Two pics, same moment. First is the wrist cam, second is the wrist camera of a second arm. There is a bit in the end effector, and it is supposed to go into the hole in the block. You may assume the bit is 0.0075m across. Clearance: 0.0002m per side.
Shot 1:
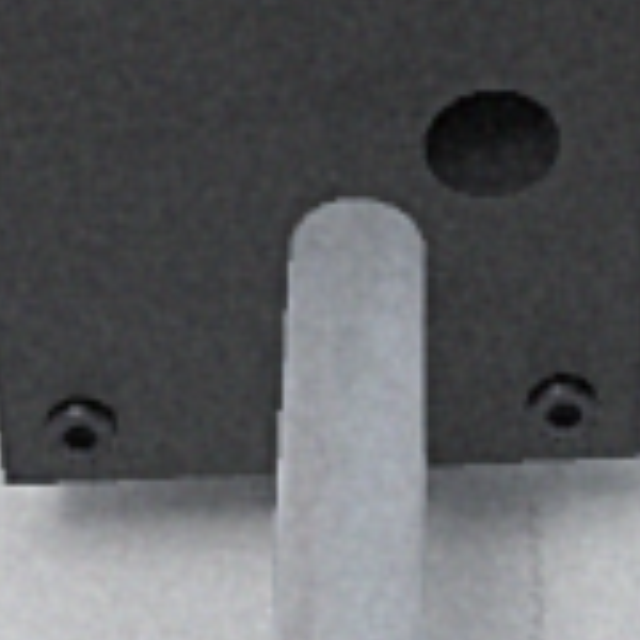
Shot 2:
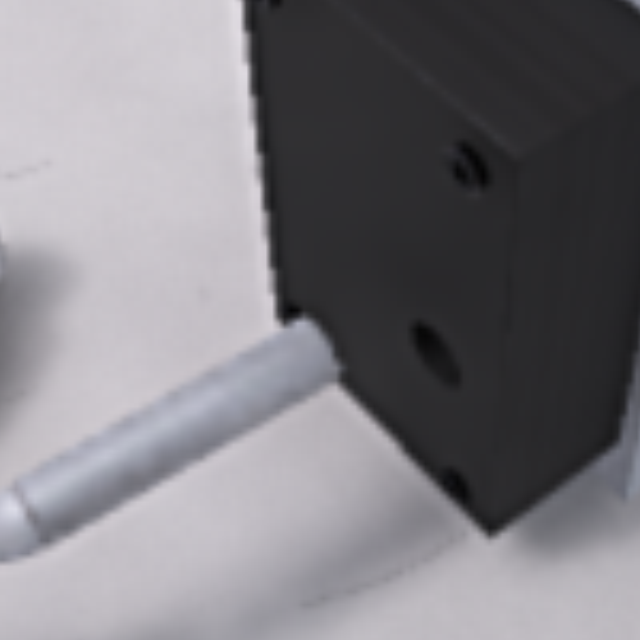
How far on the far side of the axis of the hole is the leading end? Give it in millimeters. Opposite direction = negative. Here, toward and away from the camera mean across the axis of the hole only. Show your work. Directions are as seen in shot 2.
Shot 2: leading end at (324, 346), hole at (435, 355)
Shot 1: leading end at (357, 243), hole at (491, 144)
Let g be the gap along the axis, d the offset away from shot 2's camera, and s the offset downward in shot 2
s ≈ -7.0 mm
In shot 2 it looks 9.1 mm out along the axis: 0.93 g + 0.38 d + 0.01 s = 9.1
In shot 1 it looks -8.2 mm across the axis (right is positive): -0.58 d + 0.81 s = -8.2
Solving: g = 8.1 mm, d = 4.4 mm
Answer: 4.4
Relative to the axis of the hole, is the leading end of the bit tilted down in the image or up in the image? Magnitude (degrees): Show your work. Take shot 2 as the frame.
Leading end at (324, 346)
30 mm back along its center line: (74, 489)
If it were straight, that would be at (83, 503)
The difference has a component of 16.7 px up in the image
At about 10.22 px/mm, that's 16.7 / 10.22 = 1.6 mm
Its tail end leans asin(1.6 / 30) = 3° that way, so its leading end points down in the image
Answer: Down, 3°
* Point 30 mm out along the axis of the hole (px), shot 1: (539, 508)
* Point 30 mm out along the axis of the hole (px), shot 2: (197, 514)
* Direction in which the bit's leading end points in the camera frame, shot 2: [0.78, -0.45, 0.43]
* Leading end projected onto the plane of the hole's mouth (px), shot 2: (385, 307)
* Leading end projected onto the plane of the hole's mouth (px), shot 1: (351, 155)
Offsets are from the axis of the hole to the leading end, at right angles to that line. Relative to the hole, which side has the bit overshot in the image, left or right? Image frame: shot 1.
Left
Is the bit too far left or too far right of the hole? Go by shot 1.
left
